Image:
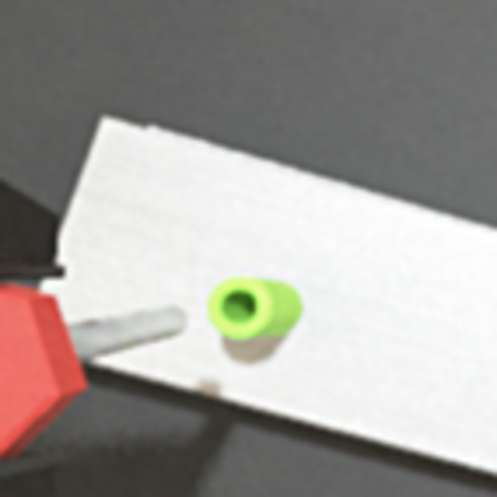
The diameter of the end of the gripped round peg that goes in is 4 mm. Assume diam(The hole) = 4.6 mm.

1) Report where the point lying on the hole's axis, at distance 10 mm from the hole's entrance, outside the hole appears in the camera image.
[207, 305]
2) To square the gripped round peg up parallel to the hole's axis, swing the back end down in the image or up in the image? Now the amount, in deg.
Up, 5°
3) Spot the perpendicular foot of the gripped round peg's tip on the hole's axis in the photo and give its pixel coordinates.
[182, 305]
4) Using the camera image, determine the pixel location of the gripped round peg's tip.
[171, 320]
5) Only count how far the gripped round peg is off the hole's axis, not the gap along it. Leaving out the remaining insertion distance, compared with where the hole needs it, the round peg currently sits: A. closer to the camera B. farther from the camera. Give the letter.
B
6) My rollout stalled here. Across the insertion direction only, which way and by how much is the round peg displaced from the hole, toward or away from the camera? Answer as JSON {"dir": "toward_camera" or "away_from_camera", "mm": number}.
{"dir": "away_from_camera", "mm": 1.1}
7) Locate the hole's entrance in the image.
[237, 306]
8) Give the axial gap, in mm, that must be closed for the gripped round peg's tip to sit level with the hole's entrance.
17.2 mm
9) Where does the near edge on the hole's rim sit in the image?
[256, 307]
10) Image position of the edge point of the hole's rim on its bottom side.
[237, 324]
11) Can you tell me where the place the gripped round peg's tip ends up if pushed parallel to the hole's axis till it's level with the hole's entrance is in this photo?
[227, 320]
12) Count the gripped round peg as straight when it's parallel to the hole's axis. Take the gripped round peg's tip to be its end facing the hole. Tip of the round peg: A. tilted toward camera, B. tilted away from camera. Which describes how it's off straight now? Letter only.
B
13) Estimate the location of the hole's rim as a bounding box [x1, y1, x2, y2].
[219, 289, 256, 324]
